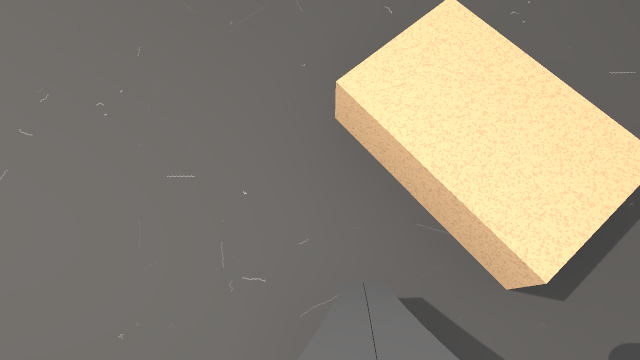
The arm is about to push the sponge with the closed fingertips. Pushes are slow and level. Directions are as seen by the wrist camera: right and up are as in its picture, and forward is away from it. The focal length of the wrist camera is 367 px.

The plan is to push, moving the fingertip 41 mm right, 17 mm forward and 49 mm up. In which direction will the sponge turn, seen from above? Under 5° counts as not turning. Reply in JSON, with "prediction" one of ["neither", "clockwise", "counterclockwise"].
{"prediction": "neither"}

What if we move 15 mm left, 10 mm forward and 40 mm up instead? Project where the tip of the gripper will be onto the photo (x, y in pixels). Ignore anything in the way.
(313, 160)

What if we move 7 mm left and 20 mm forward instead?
(335, 273)

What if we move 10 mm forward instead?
(358, 281)
